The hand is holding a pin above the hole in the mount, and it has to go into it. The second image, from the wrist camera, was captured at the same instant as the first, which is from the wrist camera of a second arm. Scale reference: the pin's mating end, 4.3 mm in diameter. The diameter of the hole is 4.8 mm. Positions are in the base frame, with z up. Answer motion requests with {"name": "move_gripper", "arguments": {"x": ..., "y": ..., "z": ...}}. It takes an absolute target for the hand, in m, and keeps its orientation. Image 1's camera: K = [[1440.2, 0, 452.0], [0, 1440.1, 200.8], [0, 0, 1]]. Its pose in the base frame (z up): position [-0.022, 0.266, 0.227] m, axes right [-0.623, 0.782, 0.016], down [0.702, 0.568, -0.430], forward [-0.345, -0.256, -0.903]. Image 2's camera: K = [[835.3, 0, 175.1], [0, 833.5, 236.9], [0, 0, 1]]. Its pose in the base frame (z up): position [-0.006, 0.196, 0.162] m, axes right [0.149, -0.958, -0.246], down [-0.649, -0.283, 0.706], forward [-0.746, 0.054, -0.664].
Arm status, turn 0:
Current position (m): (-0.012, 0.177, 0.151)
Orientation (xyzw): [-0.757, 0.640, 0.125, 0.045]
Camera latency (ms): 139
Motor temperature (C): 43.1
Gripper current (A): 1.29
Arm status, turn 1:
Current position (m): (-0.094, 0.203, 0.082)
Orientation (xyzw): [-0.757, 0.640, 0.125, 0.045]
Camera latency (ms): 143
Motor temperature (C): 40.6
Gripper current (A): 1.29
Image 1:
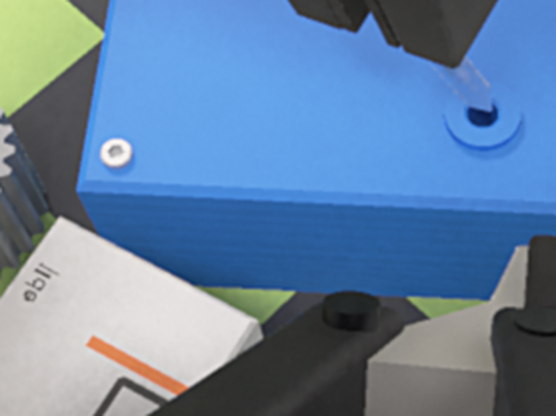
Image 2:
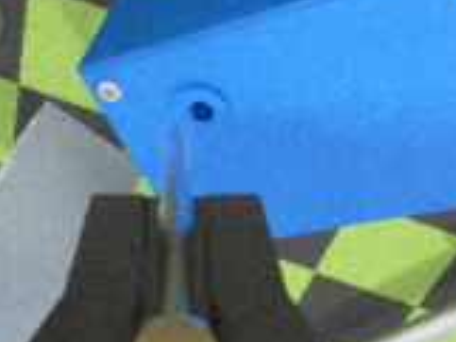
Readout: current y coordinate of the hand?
0.203
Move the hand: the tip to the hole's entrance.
{"name": "move_gripper", "arguments": {"x": -0.097, "y": 0.200, "z": 0.073}}
